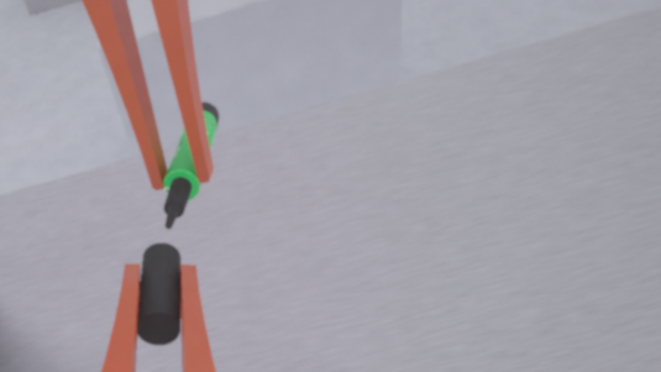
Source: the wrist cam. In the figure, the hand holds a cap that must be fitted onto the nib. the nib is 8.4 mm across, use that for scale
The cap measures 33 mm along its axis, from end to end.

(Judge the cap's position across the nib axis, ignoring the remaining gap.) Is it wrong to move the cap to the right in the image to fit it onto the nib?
Yes
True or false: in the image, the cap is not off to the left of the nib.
True
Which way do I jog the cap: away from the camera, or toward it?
away
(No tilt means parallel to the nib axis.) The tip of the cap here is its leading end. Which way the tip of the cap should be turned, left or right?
It should be turned to the right.
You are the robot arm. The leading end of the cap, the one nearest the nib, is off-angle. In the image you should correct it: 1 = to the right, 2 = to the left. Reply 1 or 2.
1
